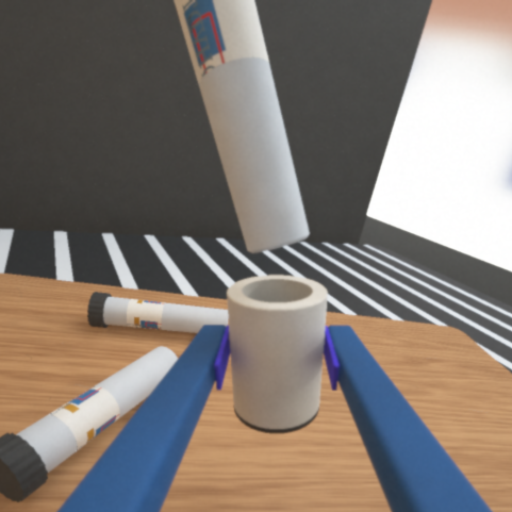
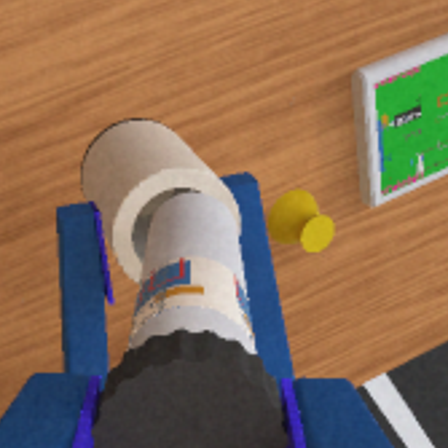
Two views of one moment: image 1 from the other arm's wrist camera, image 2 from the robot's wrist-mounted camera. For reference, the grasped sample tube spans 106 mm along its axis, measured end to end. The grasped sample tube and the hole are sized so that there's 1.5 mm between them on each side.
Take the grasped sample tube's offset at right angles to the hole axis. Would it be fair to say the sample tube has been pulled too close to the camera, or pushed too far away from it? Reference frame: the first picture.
pushed
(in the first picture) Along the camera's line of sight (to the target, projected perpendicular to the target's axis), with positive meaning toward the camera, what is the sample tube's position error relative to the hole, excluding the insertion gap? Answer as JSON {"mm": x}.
{"mm": -5.2}
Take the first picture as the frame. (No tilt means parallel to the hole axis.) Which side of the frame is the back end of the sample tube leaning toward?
Left
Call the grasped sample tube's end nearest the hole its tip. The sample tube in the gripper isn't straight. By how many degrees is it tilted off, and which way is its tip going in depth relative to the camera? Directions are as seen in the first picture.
8°, tip toward the camera
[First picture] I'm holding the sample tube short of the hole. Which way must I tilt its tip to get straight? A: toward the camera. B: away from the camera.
B
